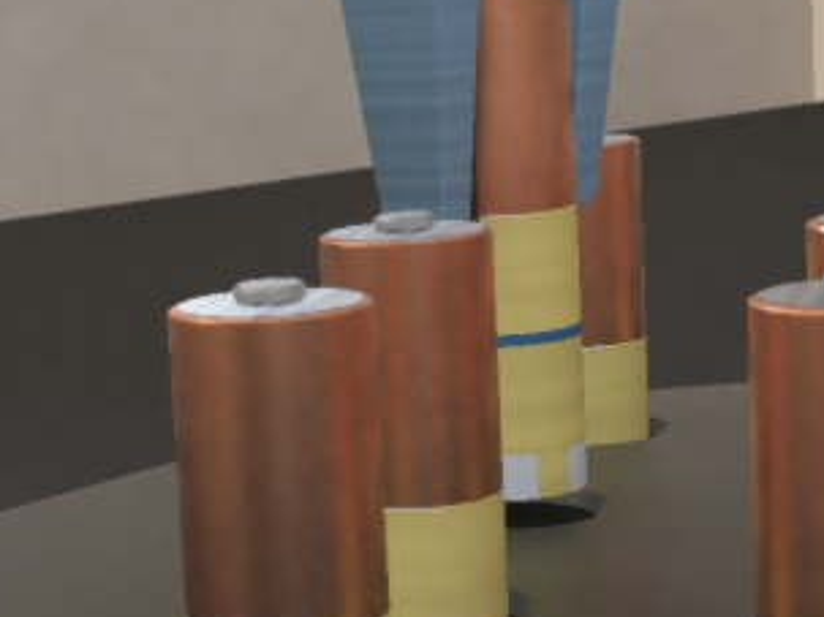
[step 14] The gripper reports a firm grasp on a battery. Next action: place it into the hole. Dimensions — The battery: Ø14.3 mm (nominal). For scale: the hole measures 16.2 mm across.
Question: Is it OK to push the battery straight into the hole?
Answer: Yes. It's lined up and straight, so push it straight in.
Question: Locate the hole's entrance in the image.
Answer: x=514, y=506
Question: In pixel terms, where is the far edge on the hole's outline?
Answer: x=513, y=488
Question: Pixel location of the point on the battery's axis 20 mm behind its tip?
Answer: x=504, y=287
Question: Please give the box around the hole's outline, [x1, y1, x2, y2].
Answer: [432, 488, 597, 525]
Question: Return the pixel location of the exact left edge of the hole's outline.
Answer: x=431, y=509
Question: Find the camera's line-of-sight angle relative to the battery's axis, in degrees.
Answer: 77
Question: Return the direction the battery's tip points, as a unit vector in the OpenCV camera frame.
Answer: [0.08, 0.98, 0.18]
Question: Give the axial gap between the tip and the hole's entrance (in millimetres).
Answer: 1.9
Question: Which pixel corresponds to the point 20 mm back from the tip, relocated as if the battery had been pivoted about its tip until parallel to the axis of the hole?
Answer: x=505, y=287
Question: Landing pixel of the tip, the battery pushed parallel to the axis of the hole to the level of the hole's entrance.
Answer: x=514, y=506
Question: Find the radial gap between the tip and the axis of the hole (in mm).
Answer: 0.1
